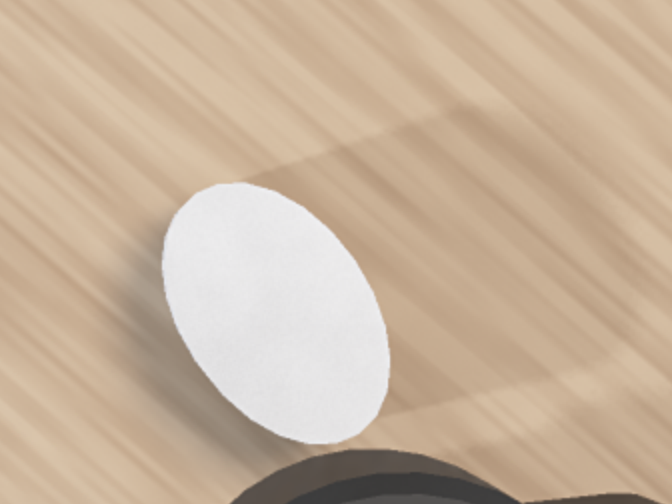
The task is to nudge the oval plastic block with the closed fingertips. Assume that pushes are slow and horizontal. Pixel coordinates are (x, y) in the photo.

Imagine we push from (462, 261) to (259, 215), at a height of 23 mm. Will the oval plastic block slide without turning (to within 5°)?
No.
